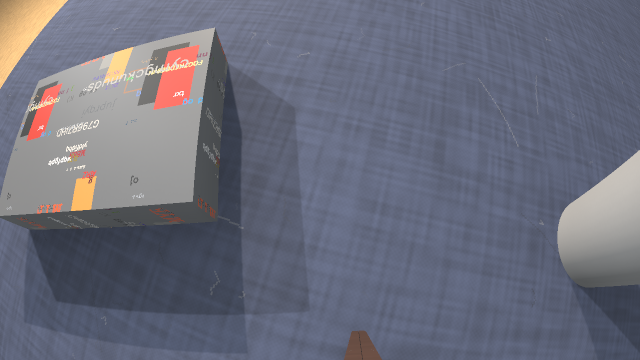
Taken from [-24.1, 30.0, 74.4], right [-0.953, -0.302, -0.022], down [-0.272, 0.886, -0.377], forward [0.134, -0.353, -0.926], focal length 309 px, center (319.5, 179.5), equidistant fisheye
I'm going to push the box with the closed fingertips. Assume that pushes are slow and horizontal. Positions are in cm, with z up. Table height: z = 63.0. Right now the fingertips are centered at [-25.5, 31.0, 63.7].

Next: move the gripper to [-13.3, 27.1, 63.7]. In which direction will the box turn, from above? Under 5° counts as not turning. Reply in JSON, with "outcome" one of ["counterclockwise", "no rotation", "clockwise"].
{"outcome": "counterclockwise"}

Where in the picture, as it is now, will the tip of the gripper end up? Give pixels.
[122, 147]
